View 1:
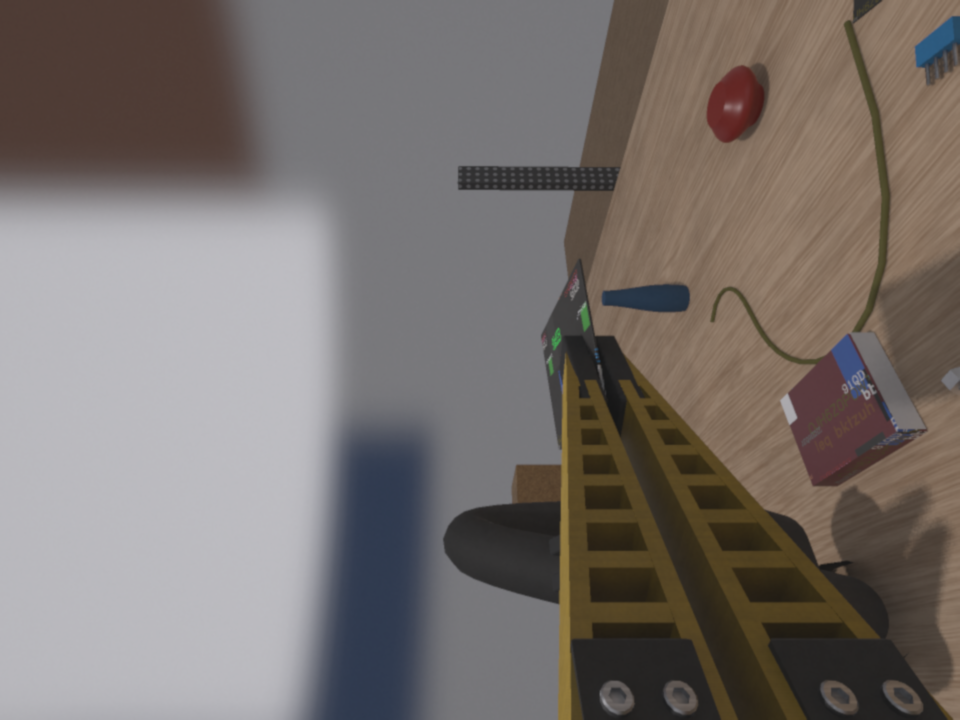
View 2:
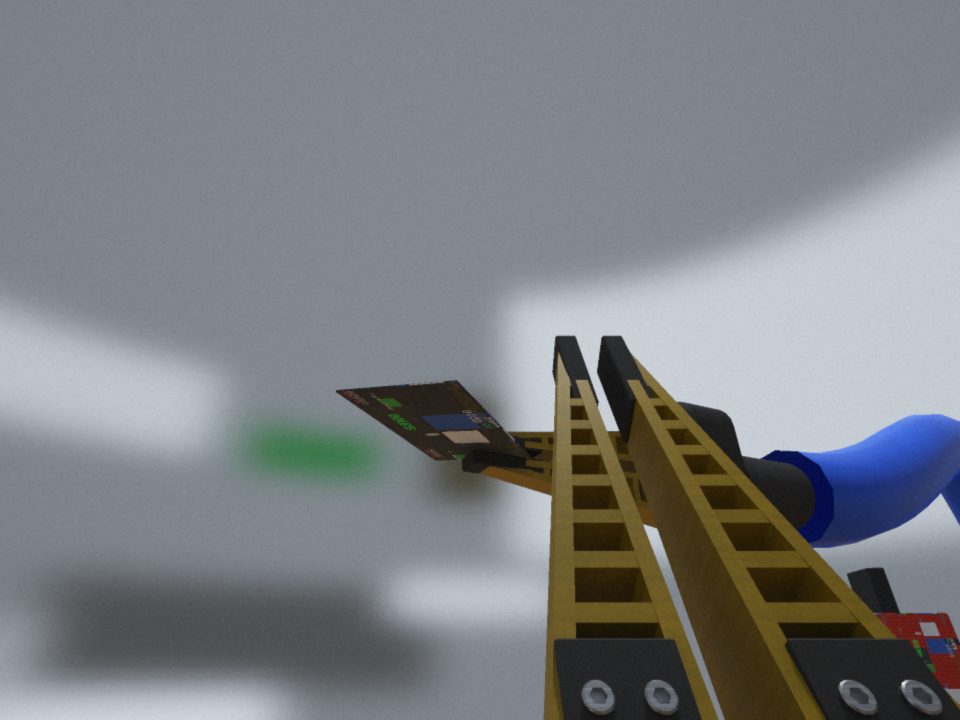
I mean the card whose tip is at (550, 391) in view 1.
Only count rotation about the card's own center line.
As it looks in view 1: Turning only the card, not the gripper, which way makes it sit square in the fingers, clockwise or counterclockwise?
Clockwise
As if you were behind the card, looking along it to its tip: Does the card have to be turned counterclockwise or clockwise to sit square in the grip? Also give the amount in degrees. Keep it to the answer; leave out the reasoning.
Clockwise, 7.0 deg
